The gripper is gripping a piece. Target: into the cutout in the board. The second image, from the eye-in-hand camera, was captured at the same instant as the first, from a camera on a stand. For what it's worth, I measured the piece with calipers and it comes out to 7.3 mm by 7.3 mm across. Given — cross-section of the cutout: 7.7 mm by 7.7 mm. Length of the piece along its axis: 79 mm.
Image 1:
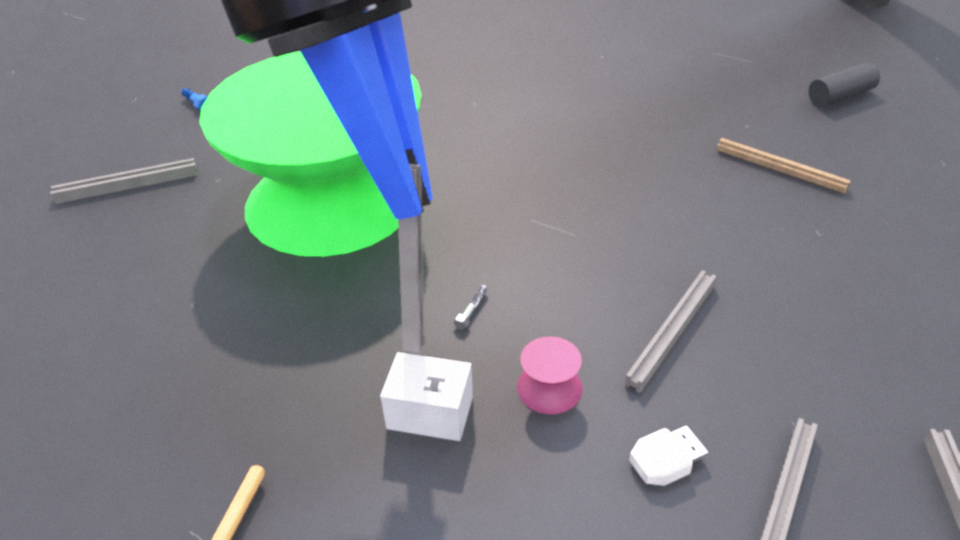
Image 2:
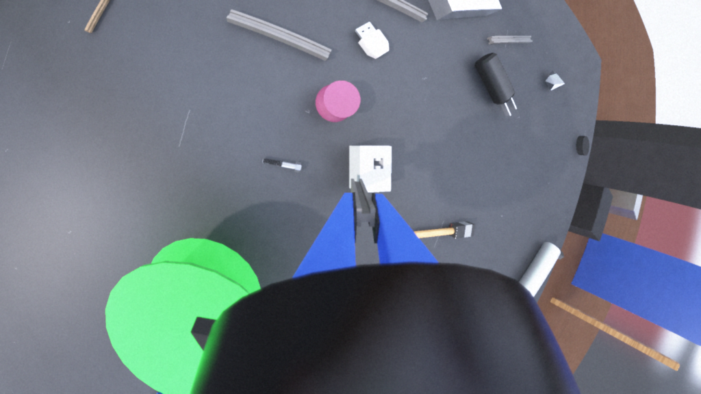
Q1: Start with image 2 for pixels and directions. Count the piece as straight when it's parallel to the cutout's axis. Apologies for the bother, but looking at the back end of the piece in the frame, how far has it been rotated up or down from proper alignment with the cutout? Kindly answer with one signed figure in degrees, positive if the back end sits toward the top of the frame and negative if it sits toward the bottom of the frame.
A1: -6°
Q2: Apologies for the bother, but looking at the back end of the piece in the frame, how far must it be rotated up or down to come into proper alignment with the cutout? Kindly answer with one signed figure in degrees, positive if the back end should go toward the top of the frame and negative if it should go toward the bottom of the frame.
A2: +6°
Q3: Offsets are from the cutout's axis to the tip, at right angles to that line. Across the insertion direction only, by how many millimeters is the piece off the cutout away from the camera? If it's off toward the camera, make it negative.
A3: -13 mm
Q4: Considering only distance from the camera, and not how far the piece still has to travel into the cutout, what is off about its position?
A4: It is too close to the camera
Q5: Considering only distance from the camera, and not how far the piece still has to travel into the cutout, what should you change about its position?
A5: Move it farther from the camera
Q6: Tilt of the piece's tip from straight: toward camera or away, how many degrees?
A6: Away, 16°
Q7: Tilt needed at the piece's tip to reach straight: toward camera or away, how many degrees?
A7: Toward, 16°
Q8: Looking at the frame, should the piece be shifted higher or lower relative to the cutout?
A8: Higher
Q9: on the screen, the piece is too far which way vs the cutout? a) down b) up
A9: a
